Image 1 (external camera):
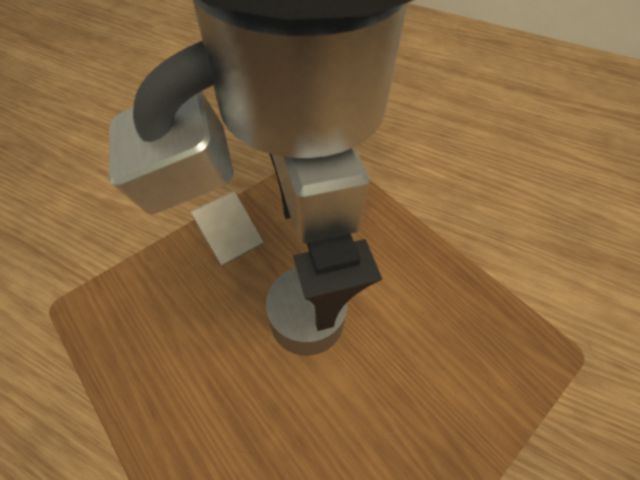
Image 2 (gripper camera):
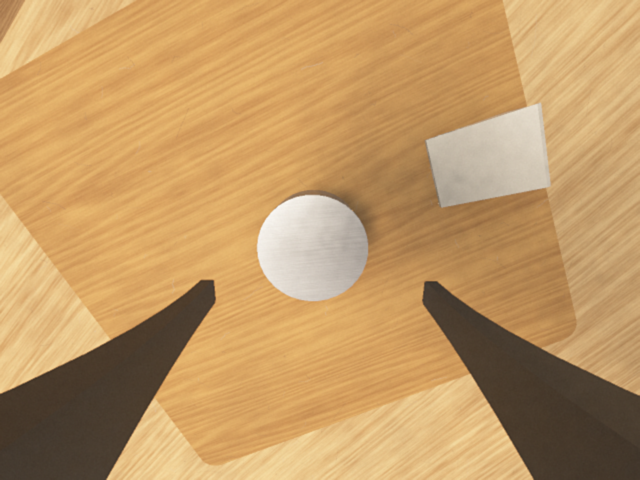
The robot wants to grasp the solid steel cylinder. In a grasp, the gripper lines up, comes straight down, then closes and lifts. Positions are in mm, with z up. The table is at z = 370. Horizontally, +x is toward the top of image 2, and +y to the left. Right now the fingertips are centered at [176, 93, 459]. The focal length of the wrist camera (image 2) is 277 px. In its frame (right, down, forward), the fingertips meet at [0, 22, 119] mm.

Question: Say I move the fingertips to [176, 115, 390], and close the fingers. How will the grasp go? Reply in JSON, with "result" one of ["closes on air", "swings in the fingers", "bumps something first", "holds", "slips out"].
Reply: {"result": "bumps something first"}

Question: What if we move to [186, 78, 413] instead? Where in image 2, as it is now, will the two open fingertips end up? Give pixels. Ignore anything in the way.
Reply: [267, 238] and [421, 239]

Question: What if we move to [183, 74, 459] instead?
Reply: [257, 272] and [468, 274]

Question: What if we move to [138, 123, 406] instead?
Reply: [202, 308] and [340, 309]

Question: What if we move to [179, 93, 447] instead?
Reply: [223, 271] and [414, 273]

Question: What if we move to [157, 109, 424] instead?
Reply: [210, 294] and [368, 295]

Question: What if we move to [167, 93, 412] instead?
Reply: [244, 268] and [393, 269]

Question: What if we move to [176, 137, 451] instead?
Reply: [122, 282] and [319, 284]

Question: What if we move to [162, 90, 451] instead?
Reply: [229, 309] and [419, 310]
